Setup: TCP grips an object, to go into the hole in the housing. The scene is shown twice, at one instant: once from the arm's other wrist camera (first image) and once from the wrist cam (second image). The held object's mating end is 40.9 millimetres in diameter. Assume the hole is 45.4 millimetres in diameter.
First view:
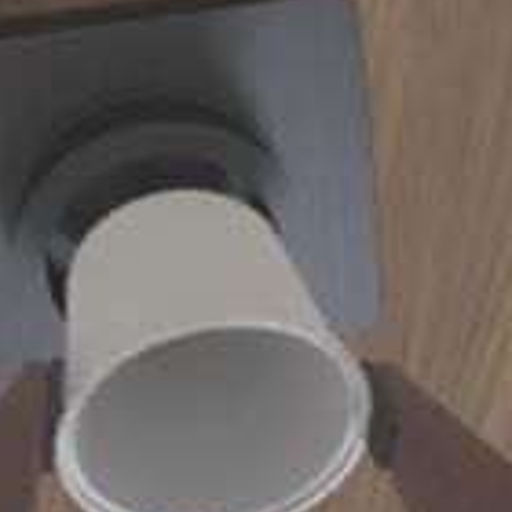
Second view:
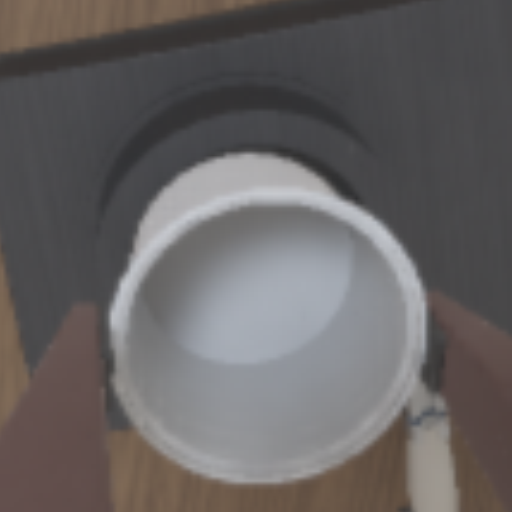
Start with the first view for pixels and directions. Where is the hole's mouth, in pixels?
[164, 265]

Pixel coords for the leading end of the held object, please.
[178, 284]

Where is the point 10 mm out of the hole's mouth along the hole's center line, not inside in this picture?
[170, 287]

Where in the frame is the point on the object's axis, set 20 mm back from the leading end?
[193, 346]

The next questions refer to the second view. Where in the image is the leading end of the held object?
[245, 262]

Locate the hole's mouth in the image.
[253, 259]

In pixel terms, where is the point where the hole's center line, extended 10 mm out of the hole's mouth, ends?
[258, 281]

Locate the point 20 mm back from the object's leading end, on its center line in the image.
[254, 294]

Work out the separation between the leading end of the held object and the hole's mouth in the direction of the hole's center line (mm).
5.4

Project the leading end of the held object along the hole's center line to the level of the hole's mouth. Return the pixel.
[242, 251]

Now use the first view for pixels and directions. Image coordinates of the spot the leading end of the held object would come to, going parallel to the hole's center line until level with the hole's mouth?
[174, 272]

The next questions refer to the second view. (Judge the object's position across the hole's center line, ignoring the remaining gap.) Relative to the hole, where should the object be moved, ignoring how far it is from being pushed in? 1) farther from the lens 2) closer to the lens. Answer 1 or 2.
1

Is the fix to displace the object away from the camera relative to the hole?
Yes

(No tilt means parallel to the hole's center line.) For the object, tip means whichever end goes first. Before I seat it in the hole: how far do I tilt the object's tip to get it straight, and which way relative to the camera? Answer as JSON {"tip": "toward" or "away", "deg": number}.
{"tip": "toward", "deg": 8}

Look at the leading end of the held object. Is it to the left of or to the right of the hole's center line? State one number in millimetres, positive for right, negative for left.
-1.5

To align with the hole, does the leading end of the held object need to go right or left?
right
